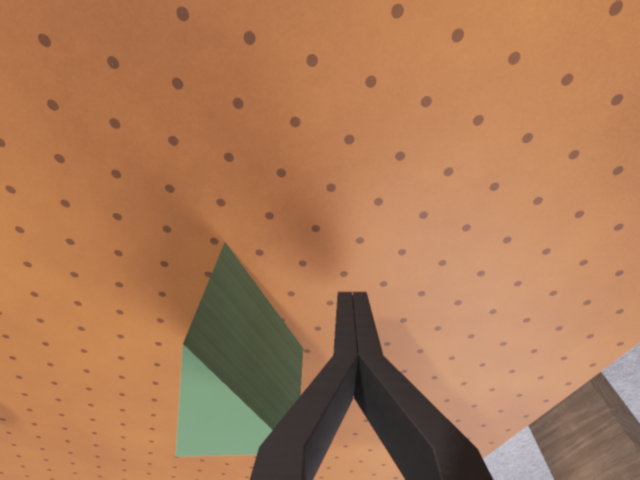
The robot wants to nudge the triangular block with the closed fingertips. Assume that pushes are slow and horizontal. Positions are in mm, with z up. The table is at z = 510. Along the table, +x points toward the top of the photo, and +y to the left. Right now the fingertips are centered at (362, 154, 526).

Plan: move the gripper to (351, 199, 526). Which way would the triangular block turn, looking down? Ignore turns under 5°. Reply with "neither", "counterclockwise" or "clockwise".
counterclockwise

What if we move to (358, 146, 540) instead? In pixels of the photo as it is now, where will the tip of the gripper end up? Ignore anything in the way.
(378, 355)

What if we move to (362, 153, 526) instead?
(352, 314)
